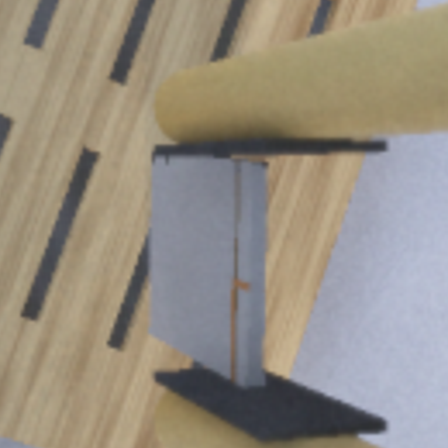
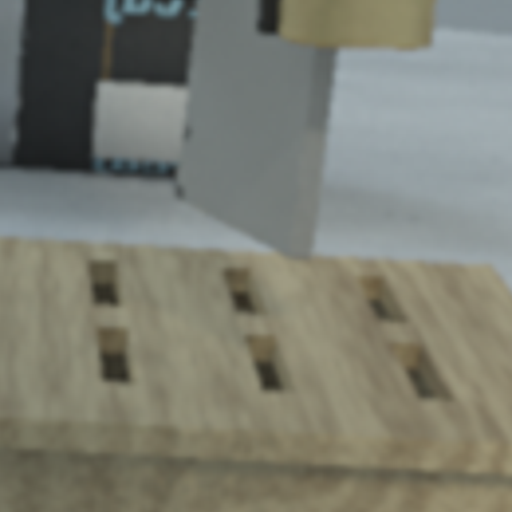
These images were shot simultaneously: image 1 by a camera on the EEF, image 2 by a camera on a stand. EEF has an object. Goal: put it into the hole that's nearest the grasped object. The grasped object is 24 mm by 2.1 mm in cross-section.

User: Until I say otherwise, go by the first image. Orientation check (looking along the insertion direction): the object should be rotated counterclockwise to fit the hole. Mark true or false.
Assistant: False
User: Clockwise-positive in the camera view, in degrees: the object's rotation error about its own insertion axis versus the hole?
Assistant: -21°
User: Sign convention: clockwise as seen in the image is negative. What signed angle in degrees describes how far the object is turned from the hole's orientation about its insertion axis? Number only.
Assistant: 21
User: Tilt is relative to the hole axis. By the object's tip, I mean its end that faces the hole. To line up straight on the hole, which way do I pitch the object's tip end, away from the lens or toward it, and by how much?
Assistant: Away from the lens, 2°
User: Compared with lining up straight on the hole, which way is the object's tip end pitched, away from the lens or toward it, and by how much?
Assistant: Toward the lens, 2°
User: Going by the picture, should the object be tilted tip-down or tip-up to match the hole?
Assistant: tip-down
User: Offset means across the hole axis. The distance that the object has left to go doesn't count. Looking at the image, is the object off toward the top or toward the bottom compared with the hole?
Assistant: It's off toward the top of the image.
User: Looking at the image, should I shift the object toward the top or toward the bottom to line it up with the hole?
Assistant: Shift it toward the bottom of the image.
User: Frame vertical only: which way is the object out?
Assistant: Toward the top
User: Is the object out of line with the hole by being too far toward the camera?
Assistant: Yes
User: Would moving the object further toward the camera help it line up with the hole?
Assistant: No
